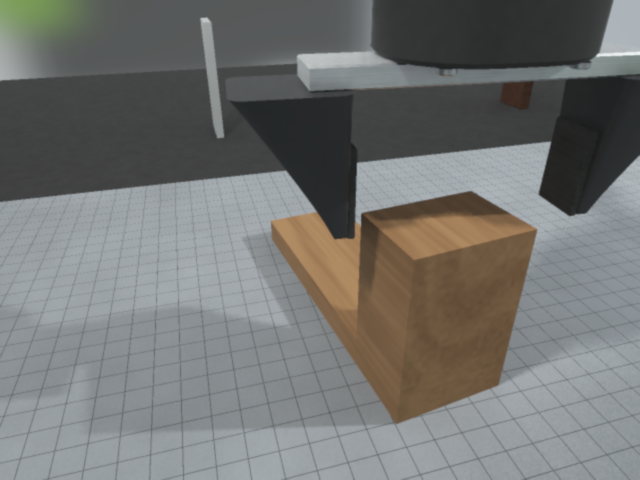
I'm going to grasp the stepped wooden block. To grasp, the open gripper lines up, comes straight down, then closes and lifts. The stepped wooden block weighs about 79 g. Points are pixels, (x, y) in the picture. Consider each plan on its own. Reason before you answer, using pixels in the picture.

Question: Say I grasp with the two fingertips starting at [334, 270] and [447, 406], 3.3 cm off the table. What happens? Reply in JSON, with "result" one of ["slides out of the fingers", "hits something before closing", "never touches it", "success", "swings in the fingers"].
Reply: Way in: clear.
The fingers overlap it by 3.1 cm from their tips.
Width at the pads: 2.9 cm
Once gripped, the pads press on it head-on.
Weight: about 79 g
Center of mass: [393, 288], 3.3 cm horizontally from the middle of where it's gripped
The pads can hold that.
Answer: {"result": "success"}

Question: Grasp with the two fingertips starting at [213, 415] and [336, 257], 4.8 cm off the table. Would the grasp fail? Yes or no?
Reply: Way in: a finger hits the stepped wooden block at [362, 215].
Answer: Yes

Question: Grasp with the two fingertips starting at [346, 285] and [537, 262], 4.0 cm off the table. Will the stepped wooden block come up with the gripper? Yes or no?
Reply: Way in: clear.
The fingers overlap it by 2.4 cm from their tips.
Width at the pads: 4.6 cm
Once gripped, the pads press on it about 5° from head-on.
Weight: about 79 g
Center of mass: [393, 288], 1.8 cm horizontally from the middle of where it's gripped
The pads can hold that.
Answer: Yes
